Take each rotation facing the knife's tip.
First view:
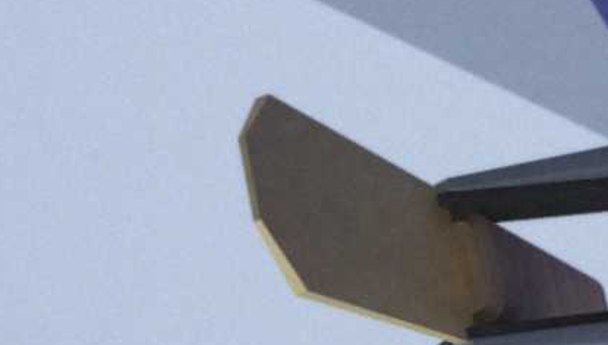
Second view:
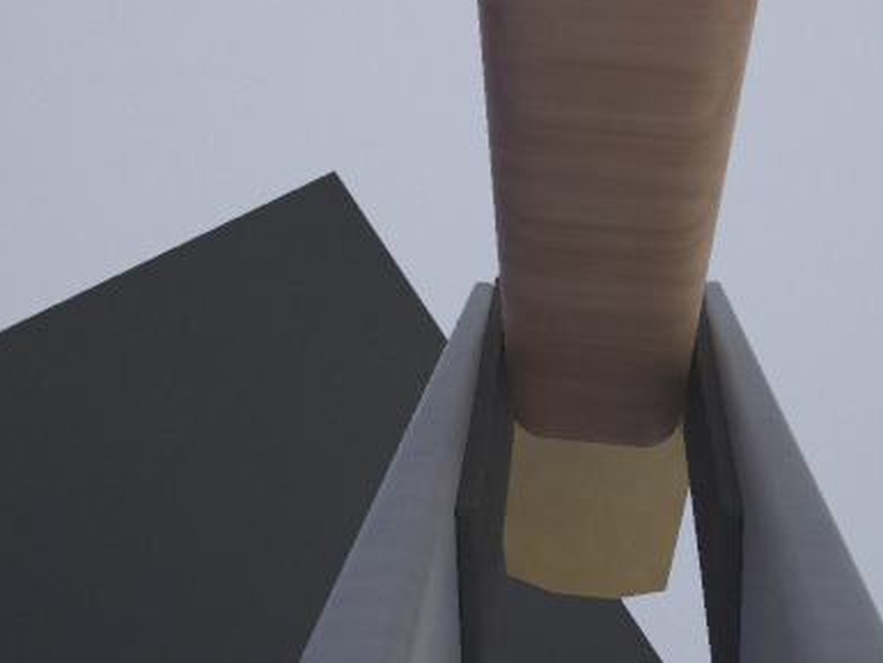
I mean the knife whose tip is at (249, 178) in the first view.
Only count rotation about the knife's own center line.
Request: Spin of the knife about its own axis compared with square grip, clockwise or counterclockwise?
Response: Counterclockwise
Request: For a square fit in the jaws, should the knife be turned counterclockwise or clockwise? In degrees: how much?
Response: 5° clockwise
